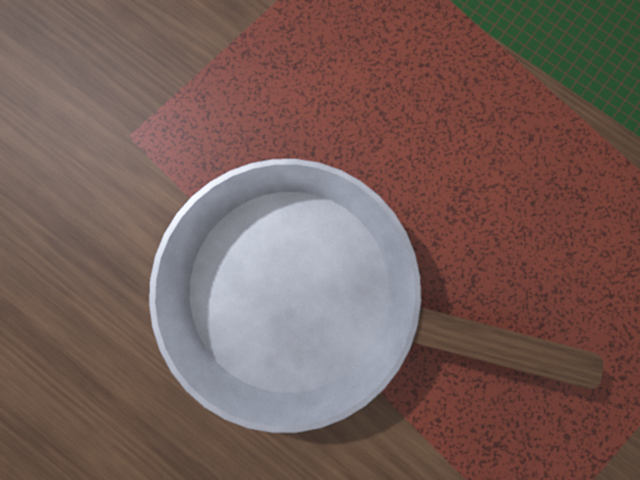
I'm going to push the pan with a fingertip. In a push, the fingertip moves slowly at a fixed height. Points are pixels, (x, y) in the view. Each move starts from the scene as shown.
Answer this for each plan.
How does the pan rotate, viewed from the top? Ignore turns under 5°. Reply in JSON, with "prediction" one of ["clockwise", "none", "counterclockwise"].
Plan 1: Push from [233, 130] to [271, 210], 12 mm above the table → {"prediction": "none"}
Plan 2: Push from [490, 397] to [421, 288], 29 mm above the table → {"prediction": "counterclockwise"}
